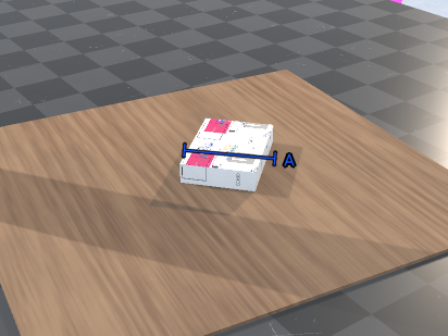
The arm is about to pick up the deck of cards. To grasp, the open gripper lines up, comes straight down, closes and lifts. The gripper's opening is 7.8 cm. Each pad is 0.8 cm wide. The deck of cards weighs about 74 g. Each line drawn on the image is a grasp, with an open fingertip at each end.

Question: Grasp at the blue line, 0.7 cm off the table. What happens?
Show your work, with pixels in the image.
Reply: Open fingertips: [184, 150] and [274, 158]
Way in: clear.
The fingers overlap it by 1.0 cm from their tips.
Width at the pads: 6.1 cm
Once gripped, the pads press on it head-on.
Weight: about 74 g
Center of mass: [228, 152], 0.0 cm horizontally from the middle of where it's gripped
The pads can hold that.
Answer: It's held firmly, and lifts cleanly.
